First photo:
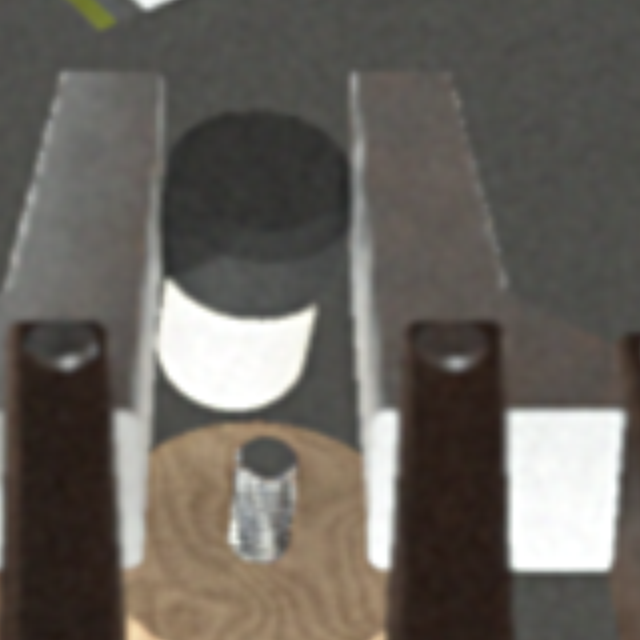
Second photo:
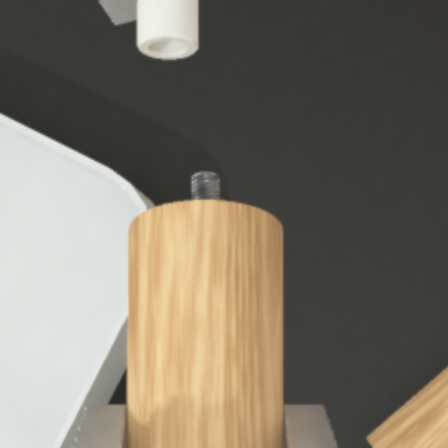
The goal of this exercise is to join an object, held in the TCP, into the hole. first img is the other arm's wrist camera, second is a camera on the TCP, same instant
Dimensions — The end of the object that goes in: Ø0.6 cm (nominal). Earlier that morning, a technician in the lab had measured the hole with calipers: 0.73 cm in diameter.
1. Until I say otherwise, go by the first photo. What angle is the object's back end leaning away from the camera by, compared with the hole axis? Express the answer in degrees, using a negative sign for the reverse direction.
-9

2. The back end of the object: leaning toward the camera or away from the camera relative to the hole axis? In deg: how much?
9° toward

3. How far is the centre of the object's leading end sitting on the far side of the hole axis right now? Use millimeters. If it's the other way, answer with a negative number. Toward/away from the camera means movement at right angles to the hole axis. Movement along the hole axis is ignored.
6.6

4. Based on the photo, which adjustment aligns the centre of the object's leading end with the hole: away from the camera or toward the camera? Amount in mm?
6.6 mm toward

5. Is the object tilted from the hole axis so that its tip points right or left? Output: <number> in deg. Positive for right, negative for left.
-5

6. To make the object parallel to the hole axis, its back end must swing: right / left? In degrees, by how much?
5° left

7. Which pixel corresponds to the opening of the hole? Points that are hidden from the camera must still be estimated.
[230, 348]

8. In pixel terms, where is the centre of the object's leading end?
[267, 457]

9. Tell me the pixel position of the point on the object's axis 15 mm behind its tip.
[258, 561]

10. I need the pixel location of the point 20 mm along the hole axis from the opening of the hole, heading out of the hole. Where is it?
[206, 474]

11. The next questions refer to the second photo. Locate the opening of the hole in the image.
[168, 48]

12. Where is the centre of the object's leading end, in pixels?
[205, 177]

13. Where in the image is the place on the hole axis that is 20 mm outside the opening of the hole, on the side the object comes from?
[167, 145]

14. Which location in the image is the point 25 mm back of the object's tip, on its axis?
[205, 293]

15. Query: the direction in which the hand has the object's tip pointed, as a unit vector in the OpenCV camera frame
[0.00, -0.97, 0.23]

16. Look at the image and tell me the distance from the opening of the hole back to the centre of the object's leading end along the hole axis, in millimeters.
25.6

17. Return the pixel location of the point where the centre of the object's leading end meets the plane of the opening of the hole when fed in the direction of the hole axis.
[205, 54]

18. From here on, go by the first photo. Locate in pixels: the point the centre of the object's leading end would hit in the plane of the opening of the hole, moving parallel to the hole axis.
[303, 299]
